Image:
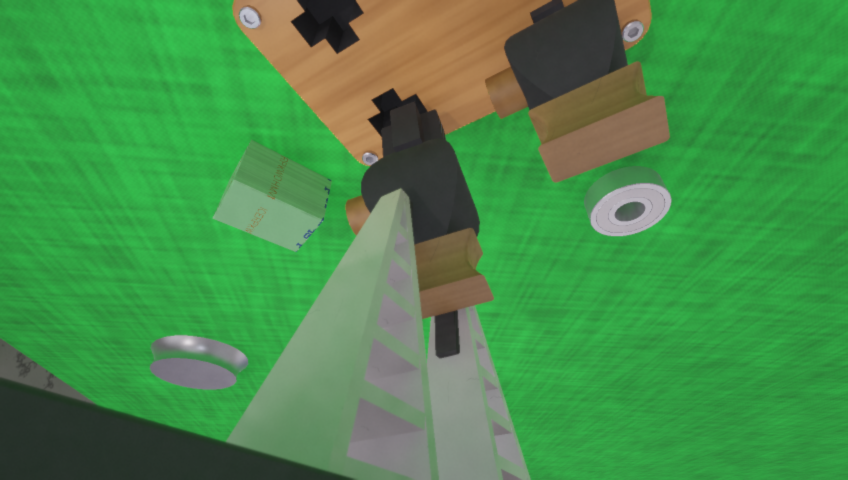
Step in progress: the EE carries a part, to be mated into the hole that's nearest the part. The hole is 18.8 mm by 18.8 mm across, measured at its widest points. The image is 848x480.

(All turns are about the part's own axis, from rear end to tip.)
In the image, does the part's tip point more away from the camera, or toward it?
Away
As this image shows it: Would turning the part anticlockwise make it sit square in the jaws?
Yes
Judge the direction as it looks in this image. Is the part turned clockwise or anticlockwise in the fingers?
Clockwise
